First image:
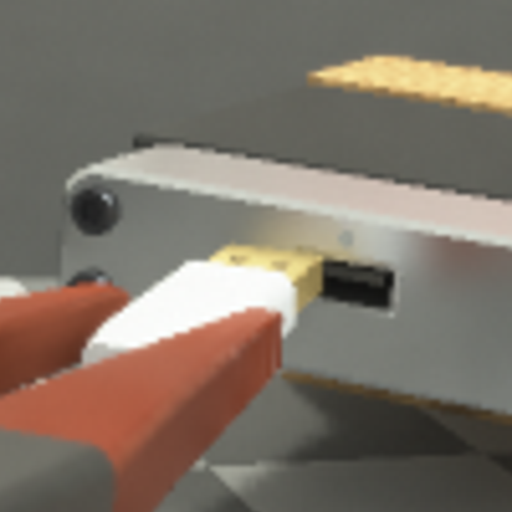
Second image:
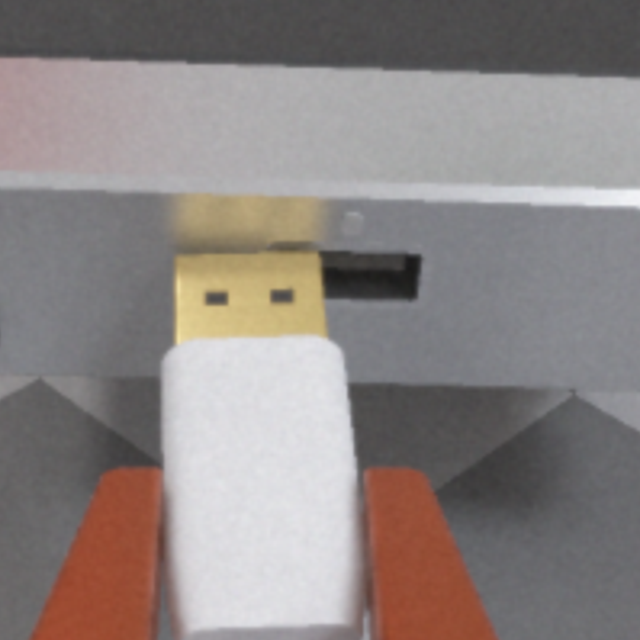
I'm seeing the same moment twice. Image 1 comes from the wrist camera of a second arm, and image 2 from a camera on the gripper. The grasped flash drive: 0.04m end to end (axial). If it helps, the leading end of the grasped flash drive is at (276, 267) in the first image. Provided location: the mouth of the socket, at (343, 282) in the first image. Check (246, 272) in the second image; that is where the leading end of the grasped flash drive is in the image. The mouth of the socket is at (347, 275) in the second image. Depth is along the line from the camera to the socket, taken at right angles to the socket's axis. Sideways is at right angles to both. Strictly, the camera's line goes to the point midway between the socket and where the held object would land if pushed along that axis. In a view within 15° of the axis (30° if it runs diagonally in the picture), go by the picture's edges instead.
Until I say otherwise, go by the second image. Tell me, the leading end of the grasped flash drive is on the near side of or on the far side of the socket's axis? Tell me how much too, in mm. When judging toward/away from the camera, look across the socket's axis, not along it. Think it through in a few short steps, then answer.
The second image: tip at (246, 272), socket at (347, 275)
The first image: tip at (276, 267), socket at (343, 282)
Let g be the gap along the axis, d the offset away from the second image's camera, and s the offset to the right in the second image
s ≈ -8.4 mm
In the second image it looks -1.0 mm out along the axis: 0.57 g + 0.82 d + 0.04 s = -1.0
In the first image it looks -5.2 mm across the axis (down is positive): 0.87 d + 0.5 s = -5.2
Solving: g = 0.5 mm, d = -1.1 mm
Answer: 1.1 mm to the near side
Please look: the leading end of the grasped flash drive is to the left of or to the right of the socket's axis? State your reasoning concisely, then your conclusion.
Tip at (246, 272), socket at (347, 275)
Gap along the axis ≈ 0.6 mm
Pushed straight in, it lands at (246, 268)
Its miss has a component of 100.0 px left
Scale that way ≈ 11.87 px/mm
Offset = 100.0 / 11.87 = 8.4 mm
Answer: left
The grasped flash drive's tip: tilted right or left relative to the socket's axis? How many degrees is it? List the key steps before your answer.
Tip at (246, 272)
30 mm back along its center line: (263, 545)
If it were straight, that would be at (248, 514)
The difference has a component of 13.1 px right
At about 14.02 px/mm, that's 13.1 / 14.02 = 0.9 mm
Its tail end leans asin(0.9 / 30) = 2° that way, so its tip points left
Answer: 2° left
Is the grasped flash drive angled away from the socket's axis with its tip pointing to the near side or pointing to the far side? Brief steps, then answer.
If it were straight, the grasped flash drive would be seen about 34° from end-on
It's seen about 40° from end-on
Its tail end leans 40 - 34 = 6° to the far side, so its tip points to the near side
Answer: near side
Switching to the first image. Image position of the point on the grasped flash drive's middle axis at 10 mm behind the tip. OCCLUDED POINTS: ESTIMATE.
(244, 292)
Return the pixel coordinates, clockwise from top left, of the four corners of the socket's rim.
(297, 253), (394, 270), (390, 311), (294, 292)
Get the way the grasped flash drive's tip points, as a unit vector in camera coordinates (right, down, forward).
[0.31, -0.37, 0.88]
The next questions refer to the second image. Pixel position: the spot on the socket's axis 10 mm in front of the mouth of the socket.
(353, 346)
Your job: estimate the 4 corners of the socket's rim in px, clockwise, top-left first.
(275, 249), (423, 253), (417, 301), (272, 297)
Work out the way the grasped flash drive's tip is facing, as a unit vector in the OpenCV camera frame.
[-0.05, -0.74, 0.67]
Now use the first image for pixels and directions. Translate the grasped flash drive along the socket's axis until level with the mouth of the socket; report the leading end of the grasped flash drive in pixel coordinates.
(278, 266)
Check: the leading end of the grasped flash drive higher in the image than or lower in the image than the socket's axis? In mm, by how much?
5.1 mm higher
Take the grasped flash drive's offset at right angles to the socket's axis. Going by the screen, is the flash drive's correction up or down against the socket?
The correction is down on the screen.
